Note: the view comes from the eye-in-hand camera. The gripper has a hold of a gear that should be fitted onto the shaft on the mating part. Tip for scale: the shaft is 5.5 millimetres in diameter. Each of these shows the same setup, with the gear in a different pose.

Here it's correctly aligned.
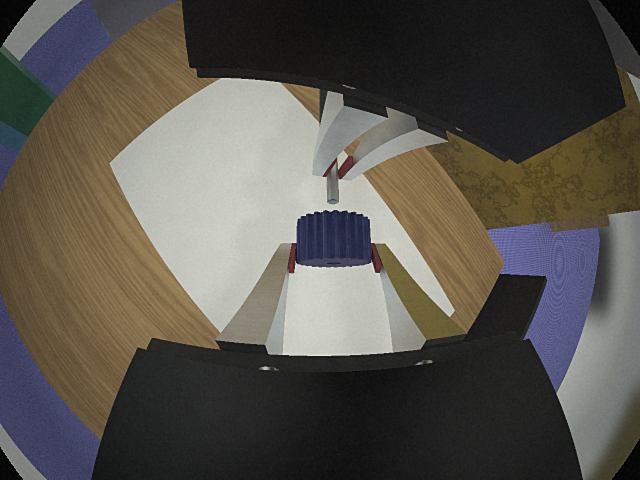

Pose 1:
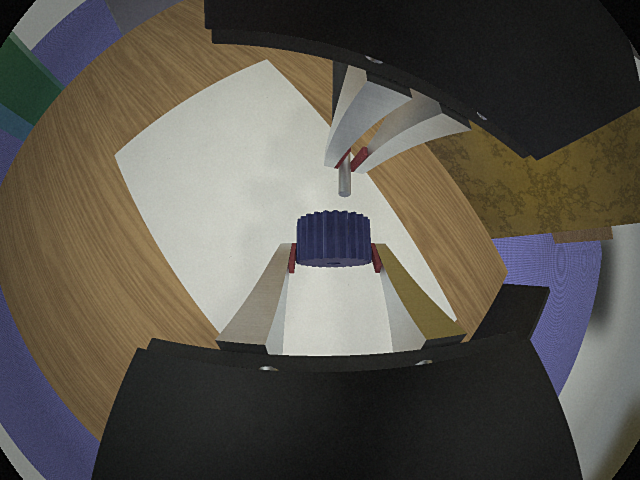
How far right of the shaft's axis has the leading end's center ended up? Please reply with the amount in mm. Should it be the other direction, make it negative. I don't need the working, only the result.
-4.7
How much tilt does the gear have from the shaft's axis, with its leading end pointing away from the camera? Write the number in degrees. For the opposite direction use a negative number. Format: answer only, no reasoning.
-1
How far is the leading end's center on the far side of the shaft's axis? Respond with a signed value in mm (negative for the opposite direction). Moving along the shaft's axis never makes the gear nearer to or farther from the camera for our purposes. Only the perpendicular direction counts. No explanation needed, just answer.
+6.5
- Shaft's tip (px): [344, 195]

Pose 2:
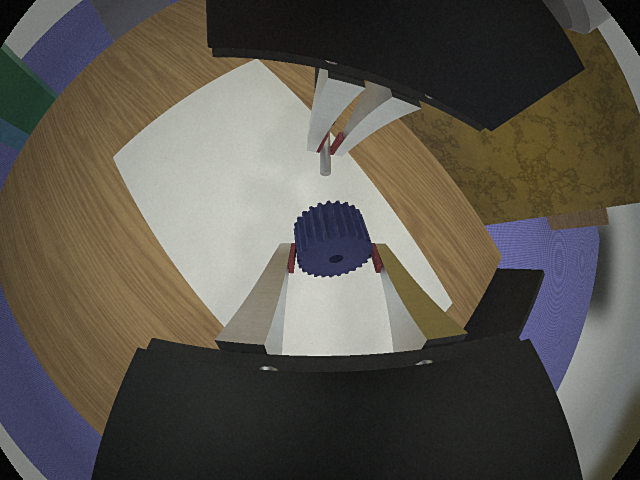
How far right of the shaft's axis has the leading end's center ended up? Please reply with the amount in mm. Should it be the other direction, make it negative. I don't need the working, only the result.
+1.1
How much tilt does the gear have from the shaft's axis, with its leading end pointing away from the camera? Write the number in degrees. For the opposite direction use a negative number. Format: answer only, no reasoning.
+23
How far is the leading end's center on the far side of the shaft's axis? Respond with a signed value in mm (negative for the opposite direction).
-0.6
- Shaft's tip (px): [325, 174]

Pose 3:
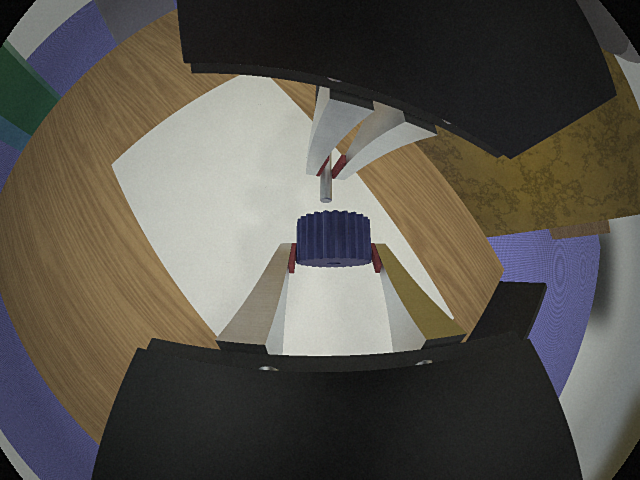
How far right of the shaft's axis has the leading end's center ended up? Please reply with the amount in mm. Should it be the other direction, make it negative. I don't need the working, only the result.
+3.3
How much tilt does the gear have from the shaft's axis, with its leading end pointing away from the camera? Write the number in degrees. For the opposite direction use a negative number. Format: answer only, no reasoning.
-2
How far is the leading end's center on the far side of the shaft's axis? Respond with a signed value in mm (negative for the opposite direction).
+0.2
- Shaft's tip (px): [325, 201]

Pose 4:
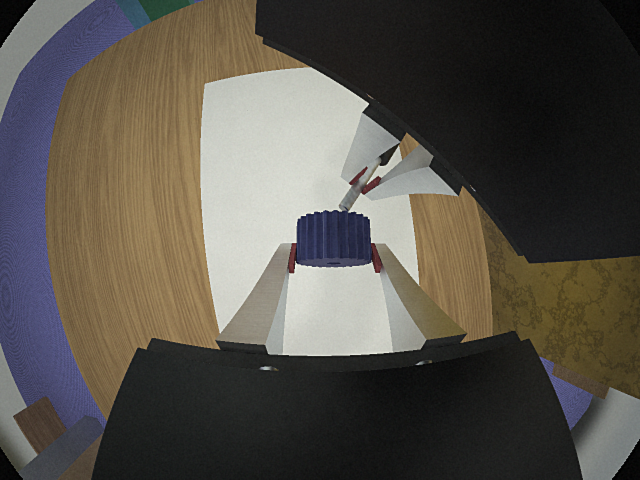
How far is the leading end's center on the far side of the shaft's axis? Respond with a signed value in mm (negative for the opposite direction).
-2.3
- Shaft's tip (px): [343, 209]
